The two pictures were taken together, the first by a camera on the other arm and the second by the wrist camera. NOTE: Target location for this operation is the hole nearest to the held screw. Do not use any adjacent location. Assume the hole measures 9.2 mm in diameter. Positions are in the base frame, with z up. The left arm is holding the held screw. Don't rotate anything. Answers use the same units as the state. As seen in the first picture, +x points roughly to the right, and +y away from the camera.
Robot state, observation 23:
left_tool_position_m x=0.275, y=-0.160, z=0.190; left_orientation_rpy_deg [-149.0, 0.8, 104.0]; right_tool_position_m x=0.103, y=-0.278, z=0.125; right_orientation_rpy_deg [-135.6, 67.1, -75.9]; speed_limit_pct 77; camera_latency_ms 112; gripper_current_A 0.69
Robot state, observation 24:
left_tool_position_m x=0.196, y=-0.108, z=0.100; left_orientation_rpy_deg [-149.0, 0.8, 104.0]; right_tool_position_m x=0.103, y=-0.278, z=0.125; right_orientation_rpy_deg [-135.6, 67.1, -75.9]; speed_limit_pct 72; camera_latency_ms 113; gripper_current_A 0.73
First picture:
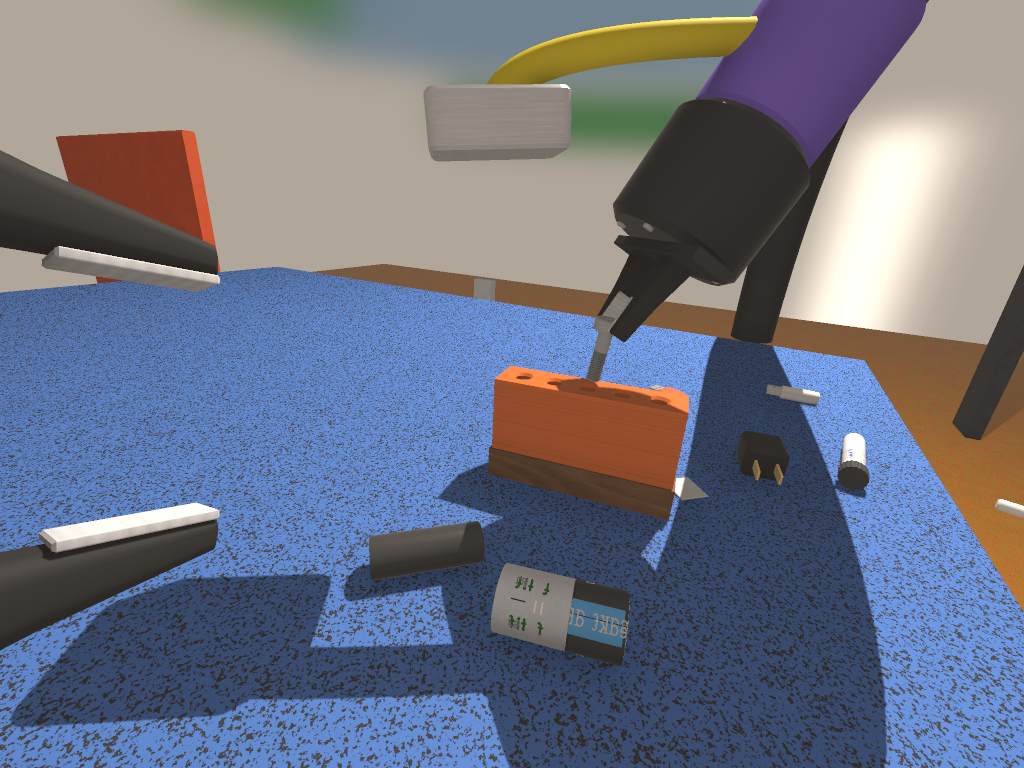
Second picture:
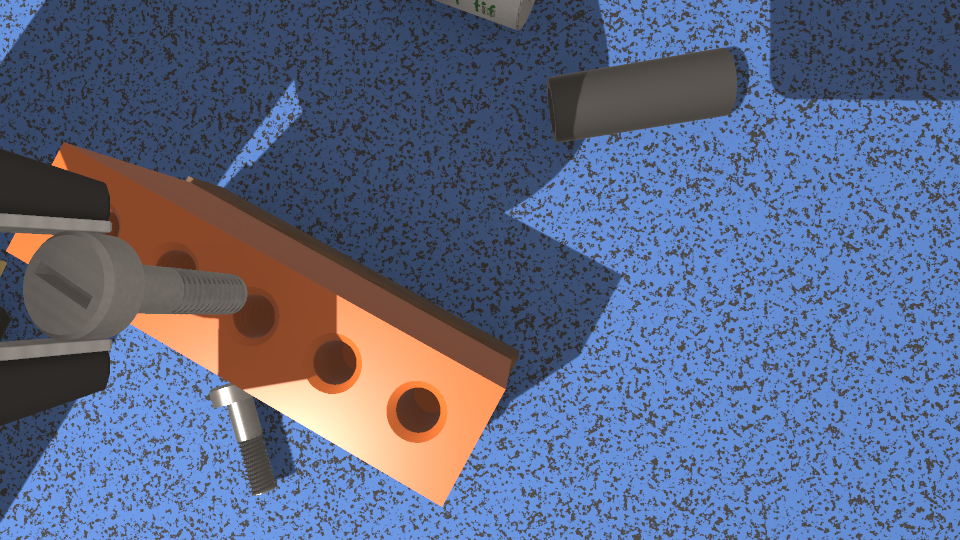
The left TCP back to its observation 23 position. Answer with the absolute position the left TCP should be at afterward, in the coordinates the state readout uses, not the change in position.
x=0.275, y=-0.160, z=0.190
